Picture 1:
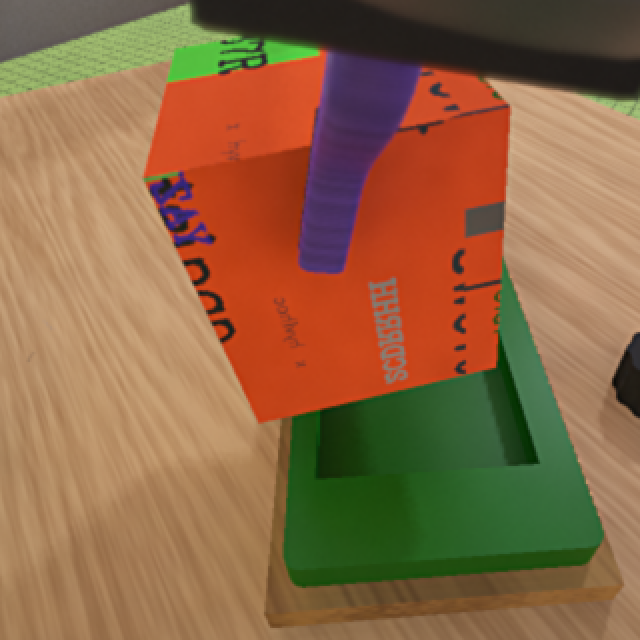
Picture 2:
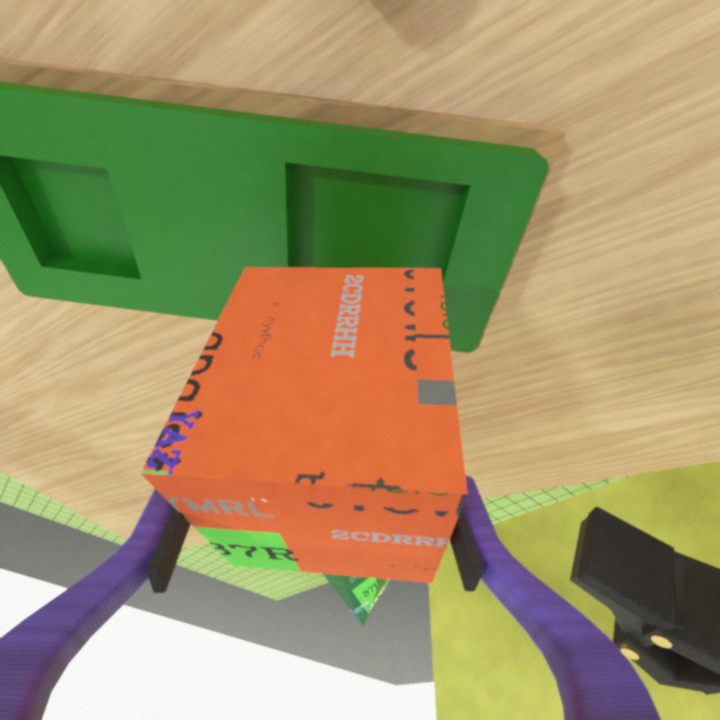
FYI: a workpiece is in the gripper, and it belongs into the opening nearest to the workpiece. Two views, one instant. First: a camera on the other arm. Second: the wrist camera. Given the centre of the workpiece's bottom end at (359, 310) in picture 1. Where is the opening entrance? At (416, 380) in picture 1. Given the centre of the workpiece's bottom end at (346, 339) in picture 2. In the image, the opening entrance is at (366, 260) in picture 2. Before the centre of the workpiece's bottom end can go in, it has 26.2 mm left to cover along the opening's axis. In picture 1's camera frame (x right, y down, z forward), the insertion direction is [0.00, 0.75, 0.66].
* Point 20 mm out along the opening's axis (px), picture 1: (419, 333)
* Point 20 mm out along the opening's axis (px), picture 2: (362, 289)
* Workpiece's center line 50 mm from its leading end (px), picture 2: (325, 485)
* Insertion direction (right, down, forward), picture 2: [0.09, -0.66, 0.75]
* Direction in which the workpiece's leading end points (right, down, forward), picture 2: [0.09, -0.73, 0.67]
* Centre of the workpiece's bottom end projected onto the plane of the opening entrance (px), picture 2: (354, 297)
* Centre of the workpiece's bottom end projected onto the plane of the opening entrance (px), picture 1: (362, 374)
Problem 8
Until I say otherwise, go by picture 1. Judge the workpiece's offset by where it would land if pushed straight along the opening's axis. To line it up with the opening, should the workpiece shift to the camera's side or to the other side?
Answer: the camera's side
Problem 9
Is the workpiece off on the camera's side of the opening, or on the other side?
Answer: the other side
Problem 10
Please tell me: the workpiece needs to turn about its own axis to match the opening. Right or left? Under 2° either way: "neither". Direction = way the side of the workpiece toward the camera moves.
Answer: Left
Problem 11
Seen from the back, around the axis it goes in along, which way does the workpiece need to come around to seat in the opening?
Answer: Clockwise
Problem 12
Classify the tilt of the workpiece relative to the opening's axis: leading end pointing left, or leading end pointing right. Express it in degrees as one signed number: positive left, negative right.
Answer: -6
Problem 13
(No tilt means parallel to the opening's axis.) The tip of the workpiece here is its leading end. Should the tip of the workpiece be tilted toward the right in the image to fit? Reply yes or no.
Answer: no
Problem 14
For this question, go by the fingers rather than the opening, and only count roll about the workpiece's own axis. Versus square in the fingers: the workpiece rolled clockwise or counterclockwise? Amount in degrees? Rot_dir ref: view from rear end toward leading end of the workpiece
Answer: Counterclockwise, 8°
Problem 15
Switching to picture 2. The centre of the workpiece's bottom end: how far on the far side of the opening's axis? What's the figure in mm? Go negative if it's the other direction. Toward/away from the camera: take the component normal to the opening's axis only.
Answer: 15.5
